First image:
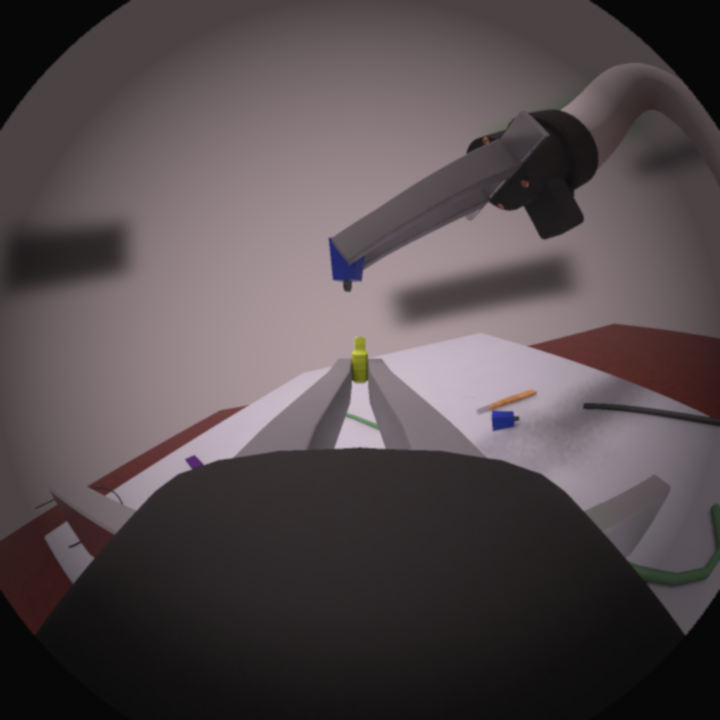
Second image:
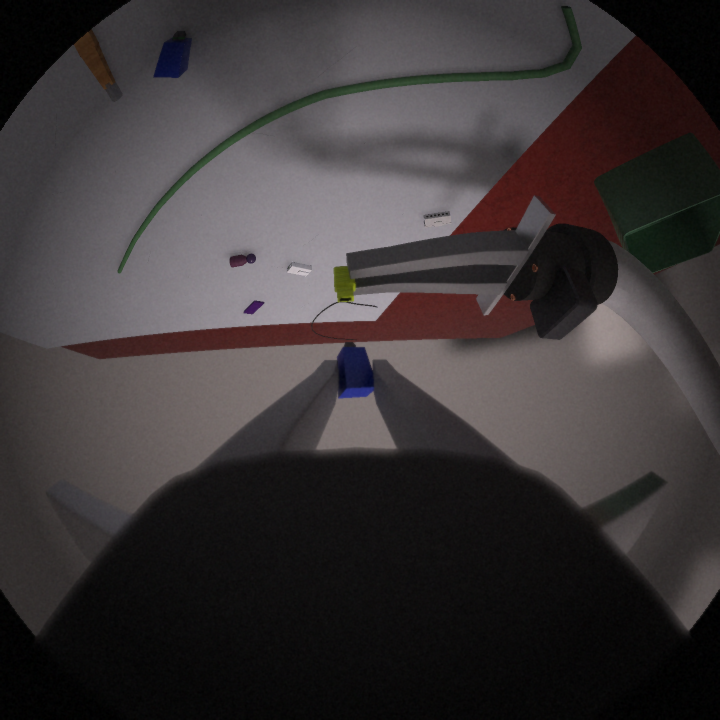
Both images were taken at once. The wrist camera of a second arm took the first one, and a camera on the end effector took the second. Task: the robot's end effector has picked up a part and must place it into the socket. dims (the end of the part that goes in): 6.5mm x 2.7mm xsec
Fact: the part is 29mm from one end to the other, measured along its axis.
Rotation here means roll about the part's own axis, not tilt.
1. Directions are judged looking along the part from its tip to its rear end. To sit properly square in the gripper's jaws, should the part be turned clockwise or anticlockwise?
Clockwise
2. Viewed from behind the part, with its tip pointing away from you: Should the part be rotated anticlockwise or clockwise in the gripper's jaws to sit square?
Anticlockwise
